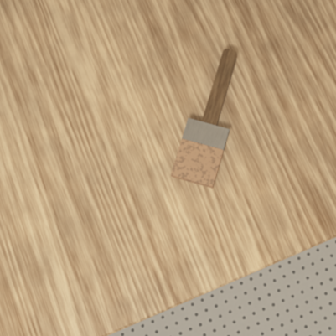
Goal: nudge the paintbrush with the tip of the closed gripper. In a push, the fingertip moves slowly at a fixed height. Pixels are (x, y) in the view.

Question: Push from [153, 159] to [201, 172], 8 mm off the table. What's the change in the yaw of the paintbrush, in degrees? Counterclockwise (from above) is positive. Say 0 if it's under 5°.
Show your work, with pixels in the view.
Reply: In the view, it goes mostly right.
The center of mass is at [207, 128].
The push's line passes below the center of mass.
Pushing right, below the center of mass, turns it counterclockwise.
Answer: 23
